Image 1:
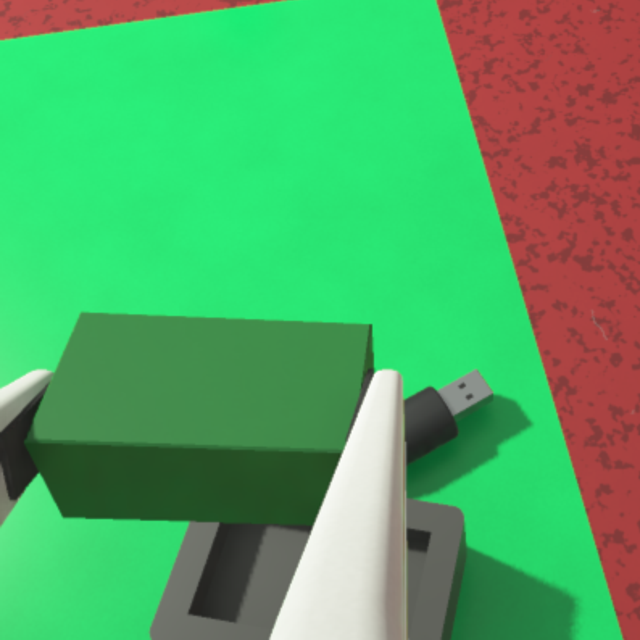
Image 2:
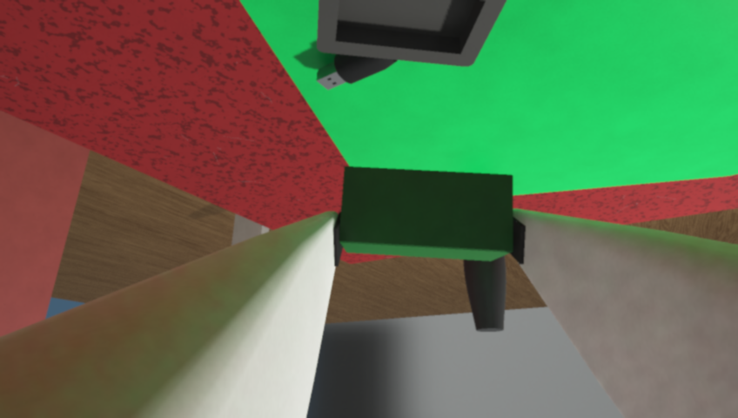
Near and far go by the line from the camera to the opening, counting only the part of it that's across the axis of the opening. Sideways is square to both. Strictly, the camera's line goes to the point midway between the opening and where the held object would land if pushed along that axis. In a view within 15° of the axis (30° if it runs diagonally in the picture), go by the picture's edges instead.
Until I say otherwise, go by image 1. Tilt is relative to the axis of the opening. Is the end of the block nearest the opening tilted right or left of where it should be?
left

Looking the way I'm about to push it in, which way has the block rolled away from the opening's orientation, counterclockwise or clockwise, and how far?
Counterclockwise, 9°.

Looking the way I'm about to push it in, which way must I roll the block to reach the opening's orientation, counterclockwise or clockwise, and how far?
Clockwise, 9°.

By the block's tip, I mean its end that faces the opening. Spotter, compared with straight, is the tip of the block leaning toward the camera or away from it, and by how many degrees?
Toward the camera, 7°

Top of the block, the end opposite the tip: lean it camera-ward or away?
Camera-ward

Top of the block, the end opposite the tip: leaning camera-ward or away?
Away

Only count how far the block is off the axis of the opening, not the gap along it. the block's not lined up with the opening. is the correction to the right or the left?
to the right

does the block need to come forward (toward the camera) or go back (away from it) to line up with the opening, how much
forward, 2.8 mm
